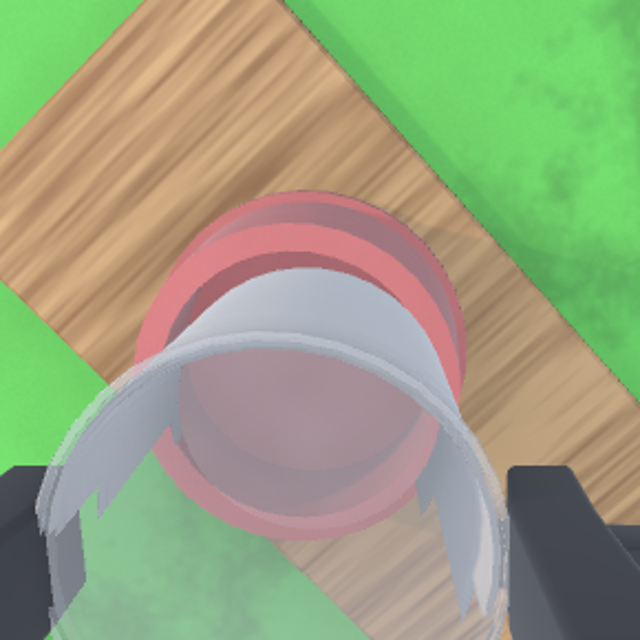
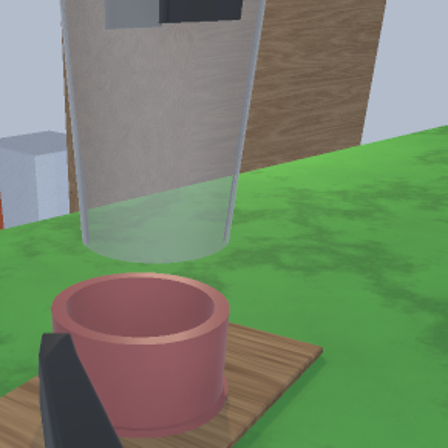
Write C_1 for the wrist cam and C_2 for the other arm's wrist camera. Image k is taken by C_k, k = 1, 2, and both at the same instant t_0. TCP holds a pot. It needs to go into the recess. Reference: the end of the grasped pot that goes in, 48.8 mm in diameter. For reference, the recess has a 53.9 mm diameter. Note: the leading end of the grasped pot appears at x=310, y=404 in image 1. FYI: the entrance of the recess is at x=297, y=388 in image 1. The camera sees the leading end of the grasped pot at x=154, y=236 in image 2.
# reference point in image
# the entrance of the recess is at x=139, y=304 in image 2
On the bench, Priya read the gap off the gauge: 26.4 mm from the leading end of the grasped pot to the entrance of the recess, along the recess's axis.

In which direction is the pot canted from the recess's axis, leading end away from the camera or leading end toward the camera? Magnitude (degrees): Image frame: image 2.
Away, 1.5°
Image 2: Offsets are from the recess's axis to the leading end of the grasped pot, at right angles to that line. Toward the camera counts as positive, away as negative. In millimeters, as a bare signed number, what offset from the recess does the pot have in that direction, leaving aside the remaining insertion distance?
4
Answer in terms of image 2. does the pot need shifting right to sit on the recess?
no
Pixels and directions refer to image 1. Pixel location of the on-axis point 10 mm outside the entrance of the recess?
x=292, y=401
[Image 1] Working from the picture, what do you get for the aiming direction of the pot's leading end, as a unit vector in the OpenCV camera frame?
[-0.05, -0.36, 0.93]
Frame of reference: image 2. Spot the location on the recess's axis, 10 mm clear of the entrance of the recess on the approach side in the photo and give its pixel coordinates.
x=139, y=278
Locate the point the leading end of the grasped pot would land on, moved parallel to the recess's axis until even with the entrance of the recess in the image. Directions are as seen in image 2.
x=153, y=308
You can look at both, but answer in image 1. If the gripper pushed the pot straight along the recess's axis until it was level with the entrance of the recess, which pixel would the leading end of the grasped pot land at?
x=321, y=369
